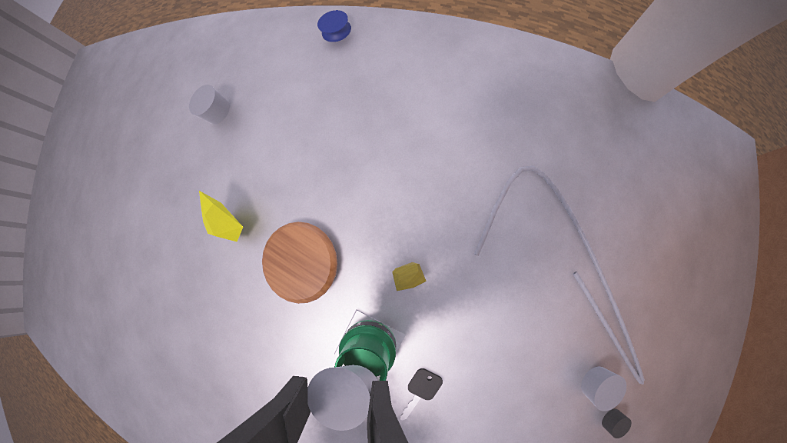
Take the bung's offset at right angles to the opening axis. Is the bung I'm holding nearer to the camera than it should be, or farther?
It's farther than it should be.
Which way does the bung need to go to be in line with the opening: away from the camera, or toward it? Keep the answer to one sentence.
It needs to go toward the camera.
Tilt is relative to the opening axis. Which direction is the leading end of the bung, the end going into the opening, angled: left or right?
right
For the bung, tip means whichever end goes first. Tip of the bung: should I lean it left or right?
Left.
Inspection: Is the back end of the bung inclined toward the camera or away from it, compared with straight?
The back end is inclined 13° toward the camera.
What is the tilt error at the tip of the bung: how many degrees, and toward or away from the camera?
13° away from the camera
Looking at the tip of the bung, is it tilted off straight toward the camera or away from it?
Away
